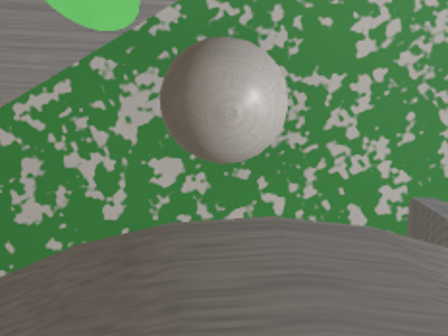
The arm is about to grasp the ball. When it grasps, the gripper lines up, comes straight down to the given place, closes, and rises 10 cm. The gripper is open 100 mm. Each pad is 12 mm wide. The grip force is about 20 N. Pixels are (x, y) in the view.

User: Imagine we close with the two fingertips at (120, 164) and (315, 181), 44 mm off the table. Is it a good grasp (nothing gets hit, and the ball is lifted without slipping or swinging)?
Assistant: No
